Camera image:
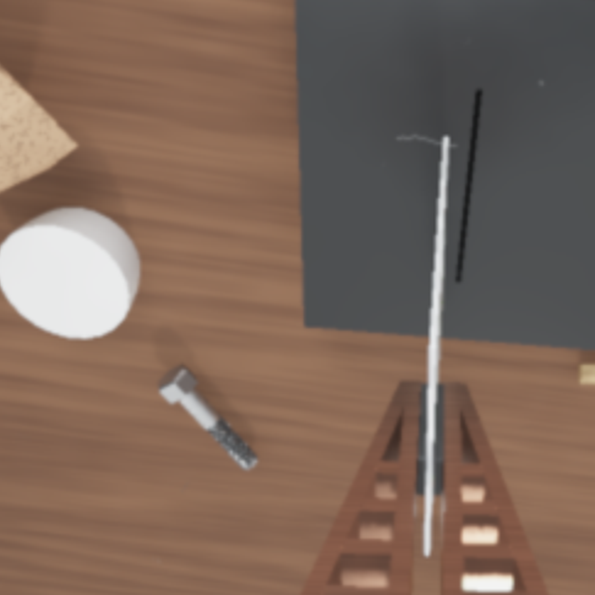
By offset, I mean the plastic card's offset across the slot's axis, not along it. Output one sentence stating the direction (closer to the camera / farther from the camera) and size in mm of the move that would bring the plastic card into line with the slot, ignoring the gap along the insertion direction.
Move it 9.2 mm closer to the camera.

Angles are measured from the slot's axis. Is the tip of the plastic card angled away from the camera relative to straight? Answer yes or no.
no

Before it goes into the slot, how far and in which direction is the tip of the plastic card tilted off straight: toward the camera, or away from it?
3° toward the camera

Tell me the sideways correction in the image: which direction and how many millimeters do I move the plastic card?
Right, 6.6 mm

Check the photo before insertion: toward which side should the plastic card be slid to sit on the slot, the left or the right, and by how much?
The right, 6.6 mm

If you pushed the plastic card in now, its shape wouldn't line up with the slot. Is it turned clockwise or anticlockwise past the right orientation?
It's turned anticlockwise past it.

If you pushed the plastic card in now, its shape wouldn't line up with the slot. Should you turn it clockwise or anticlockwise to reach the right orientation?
Turn it clockwise.

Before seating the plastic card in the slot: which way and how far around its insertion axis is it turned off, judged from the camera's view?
counterclockwise 3°
